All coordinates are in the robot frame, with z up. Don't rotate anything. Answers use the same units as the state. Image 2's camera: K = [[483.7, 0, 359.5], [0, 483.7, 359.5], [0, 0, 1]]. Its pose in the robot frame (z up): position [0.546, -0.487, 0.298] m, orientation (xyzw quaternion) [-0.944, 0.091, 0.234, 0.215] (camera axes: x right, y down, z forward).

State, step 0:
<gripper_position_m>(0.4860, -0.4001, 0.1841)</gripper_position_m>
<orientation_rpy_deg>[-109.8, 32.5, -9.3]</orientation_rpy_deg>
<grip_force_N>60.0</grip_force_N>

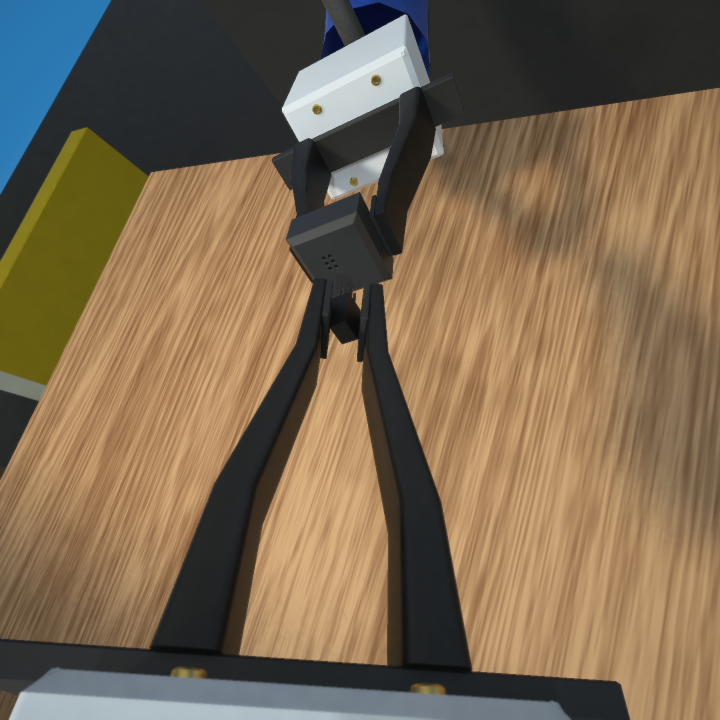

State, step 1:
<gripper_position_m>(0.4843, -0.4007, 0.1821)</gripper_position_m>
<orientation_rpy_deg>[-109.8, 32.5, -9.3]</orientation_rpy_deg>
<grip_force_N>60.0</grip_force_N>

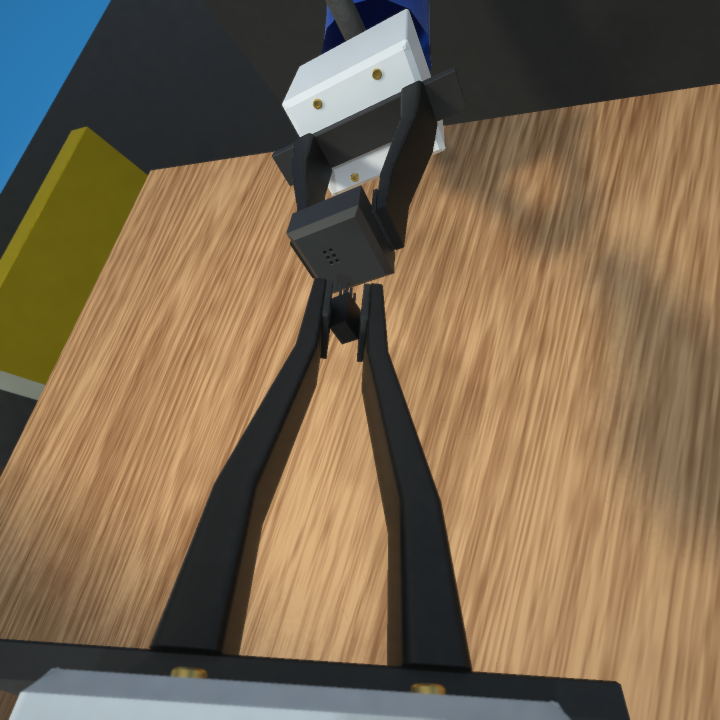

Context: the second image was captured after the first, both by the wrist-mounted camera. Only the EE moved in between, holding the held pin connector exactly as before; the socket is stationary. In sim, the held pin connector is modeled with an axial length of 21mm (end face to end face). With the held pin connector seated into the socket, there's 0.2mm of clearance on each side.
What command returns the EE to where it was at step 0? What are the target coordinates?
(0.4860, -0.4001, 0.1841)
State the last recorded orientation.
[-109.8, 32.5, -9.3]
